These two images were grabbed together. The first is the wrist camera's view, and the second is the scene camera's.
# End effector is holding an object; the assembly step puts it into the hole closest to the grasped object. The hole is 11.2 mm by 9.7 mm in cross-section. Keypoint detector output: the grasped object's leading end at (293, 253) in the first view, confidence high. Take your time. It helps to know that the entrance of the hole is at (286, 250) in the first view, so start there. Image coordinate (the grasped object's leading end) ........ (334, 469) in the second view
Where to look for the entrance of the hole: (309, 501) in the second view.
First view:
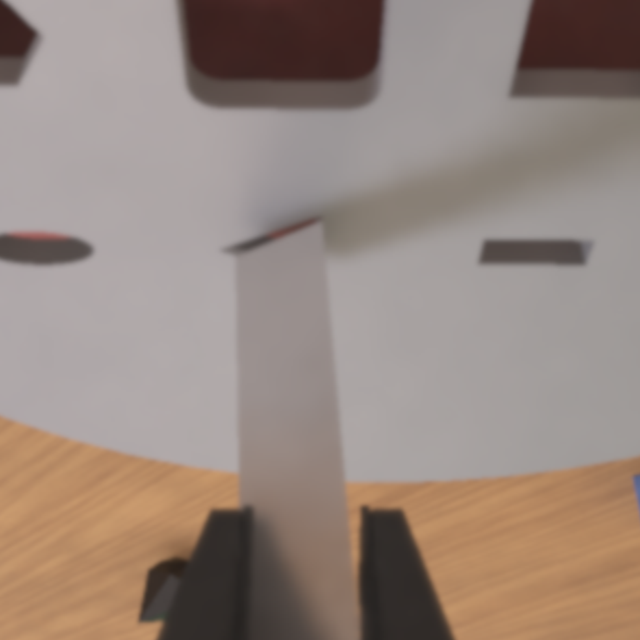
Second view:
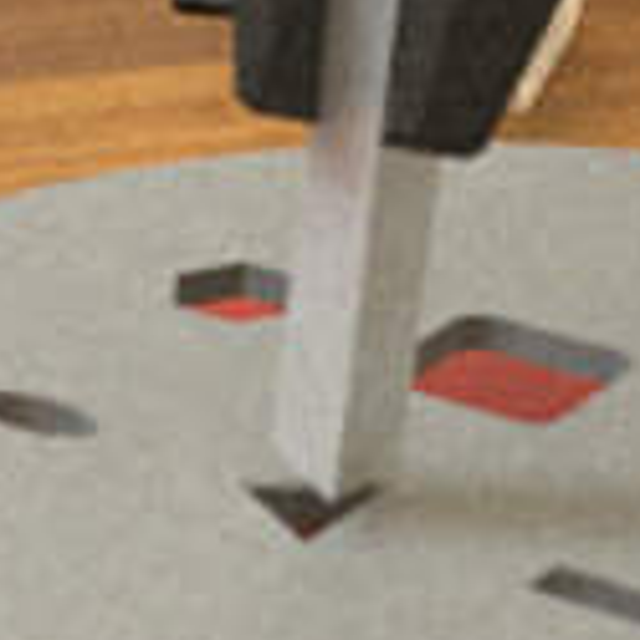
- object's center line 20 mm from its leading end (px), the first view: (303, 423)
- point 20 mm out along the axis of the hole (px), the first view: (283, 418)
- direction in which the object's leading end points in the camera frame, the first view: [-0.06, -0.74, 0.67]
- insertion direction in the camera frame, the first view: [0.00, -0.77, 0.64]
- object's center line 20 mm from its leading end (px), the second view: (362, 250)
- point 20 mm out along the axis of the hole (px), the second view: (316, 282)
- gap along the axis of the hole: 2.2 mm
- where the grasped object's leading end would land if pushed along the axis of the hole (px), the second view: (333, 492)
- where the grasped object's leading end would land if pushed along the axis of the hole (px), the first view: (293, 237)

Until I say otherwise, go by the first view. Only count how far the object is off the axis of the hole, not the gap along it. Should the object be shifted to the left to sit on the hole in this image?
Yes

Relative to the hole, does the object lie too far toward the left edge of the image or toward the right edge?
It lies too far toward the right edge.

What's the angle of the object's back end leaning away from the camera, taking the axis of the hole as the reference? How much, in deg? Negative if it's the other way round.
-2.8

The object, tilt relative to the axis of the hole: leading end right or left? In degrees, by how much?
3.6° left

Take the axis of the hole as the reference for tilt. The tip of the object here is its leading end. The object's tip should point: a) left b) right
b

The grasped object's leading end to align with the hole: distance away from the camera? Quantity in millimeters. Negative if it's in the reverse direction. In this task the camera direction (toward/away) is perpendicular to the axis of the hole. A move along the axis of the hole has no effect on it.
2.6
